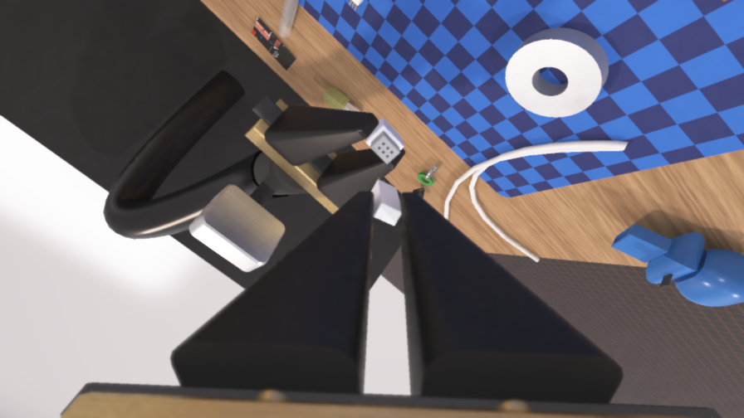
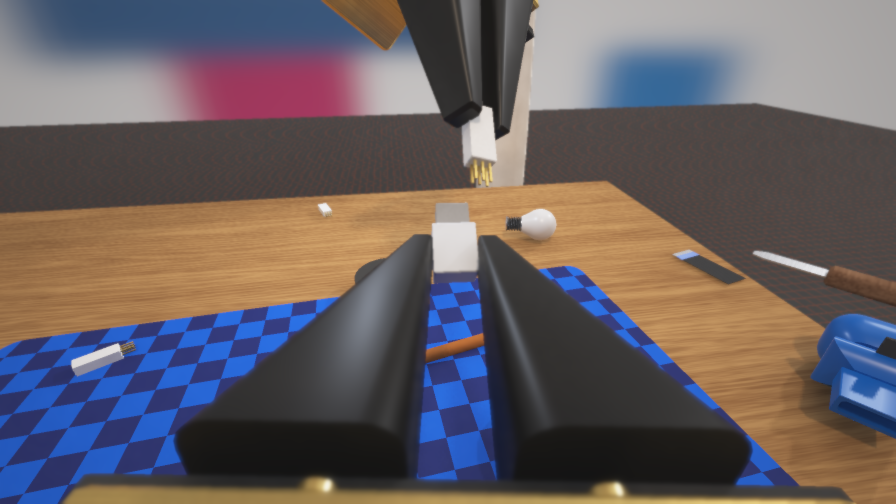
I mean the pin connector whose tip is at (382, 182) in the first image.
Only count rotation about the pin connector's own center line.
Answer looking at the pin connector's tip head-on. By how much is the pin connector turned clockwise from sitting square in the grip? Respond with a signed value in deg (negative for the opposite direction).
-27
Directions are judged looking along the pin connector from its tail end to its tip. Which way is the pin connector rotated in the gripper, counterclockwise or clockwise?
clockwise
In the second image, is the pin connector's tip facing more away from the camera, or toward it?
toward
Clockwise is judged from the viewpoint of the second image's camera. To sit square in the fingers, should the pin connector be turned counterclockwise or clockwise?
clockwise
